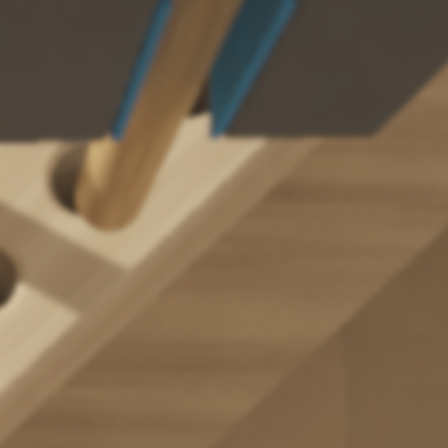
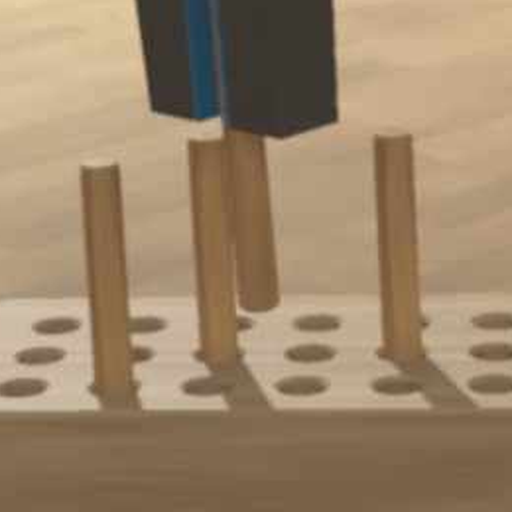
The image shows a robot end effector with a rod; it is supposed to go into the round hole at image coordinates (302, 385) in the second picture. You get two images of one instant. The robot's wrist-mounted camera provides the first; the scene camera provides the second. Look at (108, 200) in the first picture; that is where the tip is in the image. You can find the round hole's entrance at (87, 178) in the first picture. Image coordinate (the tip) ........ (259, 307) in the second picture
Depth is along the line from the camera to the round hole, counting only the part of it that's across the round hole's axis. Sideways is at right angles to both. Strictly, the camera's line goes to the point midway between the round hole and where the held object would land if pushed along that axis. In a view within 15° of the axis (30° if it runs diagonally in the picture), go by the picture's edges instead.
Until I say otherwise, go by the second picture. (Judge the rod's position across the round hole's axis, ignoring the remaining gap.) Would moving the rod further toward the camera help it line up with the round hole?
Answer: No
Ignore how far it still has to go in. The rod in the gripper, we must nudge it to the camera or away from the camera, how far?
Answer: Away from the camera, 4.2 mm.
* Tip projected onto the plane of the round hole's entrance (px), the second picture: (264, 398)
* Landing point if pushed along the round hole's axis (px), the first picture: (87, 252)
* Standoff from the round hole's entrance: 12.4 mm
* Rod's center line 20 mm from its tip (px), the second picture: (245, 158)
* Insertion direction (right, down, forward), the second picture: [0.06, 0.99, 0.15]
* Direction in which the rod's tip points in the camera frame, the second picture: [0.10, 0.98, 0.16]
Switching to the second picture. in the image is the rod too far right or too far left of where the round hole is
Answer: too far left
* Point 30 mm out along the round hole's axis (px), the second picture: (290, 165)
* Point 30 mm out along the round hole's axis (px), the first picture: (148, 4)
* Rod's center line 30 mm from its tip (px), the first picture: (178, 26)
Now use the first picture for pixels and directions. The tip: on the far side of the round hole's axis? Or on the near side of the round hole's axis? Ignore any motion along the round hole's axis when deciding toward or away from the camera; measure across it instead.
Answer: Near side
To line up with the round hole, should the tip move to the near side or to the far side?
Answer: Far side
